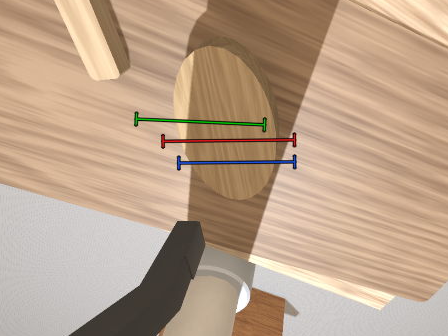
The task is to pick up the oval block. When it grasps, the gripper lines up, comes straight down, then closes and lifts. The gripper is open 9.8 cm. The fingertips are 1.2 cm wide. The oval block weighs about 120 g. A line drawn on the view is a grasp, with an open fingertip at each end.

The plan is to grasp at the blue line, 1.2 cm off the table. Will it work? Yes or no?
Yes
